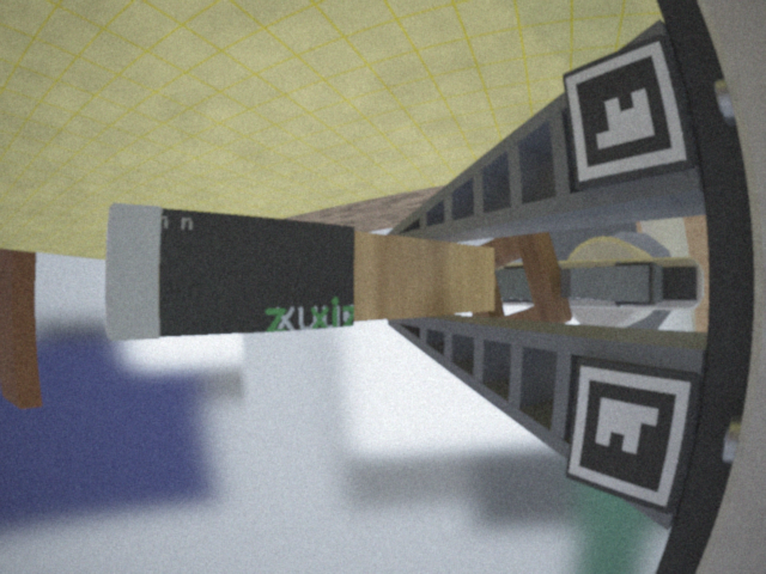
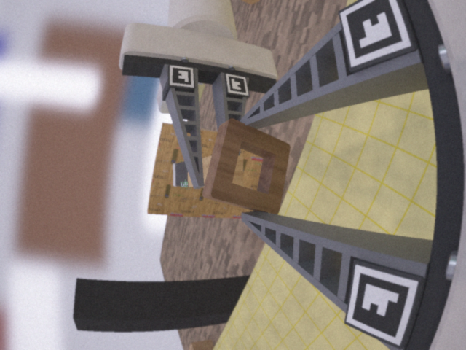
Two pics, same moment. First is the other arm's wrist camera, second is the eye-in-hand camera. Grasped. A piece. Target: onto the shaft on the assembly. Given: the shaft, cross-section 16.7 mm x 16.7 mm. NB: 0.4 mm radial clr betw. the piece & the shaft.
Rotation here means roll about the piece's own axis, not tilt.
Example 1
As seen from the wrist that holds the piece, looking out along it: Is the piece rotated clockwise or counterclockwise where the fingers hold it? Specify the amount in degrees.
clockwise, 17°
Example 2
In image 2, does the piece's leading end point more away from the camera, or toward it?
away
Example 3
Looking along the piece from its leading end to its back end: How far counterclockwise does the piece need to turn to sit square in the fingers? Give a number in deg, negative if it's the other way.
-17
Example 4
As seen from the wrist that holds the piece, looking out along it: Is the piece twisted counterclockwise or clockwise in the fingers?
clockwise
